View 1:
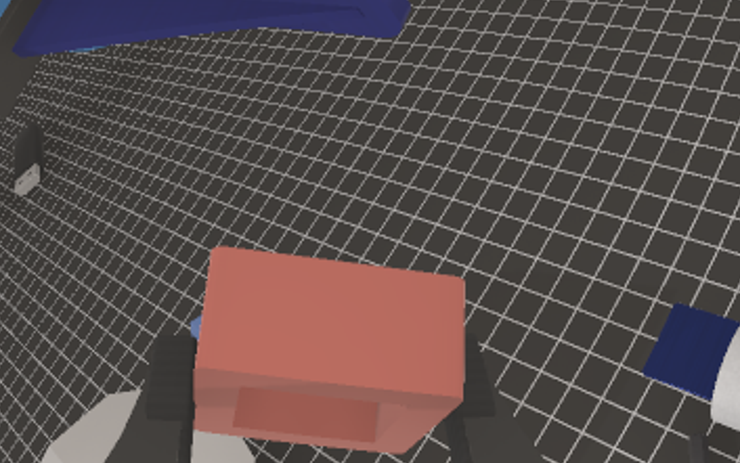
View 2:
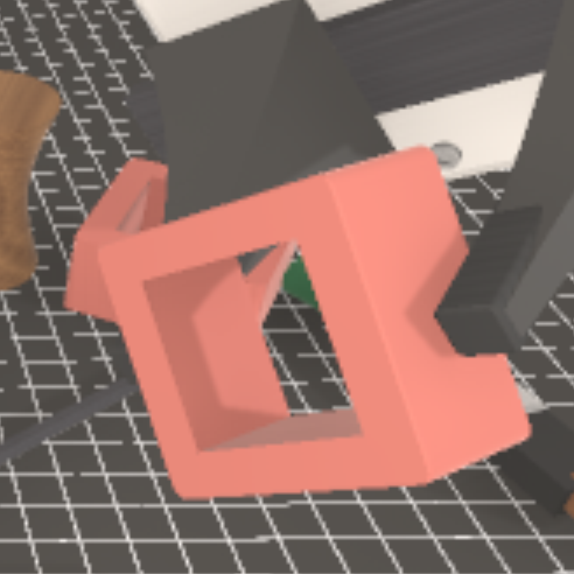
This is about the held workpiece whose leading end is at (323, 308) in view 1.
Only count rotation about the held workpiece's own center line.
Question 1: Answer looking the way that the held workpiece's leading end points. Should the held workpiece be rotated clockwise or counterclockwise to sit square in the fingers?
Counterclockwise
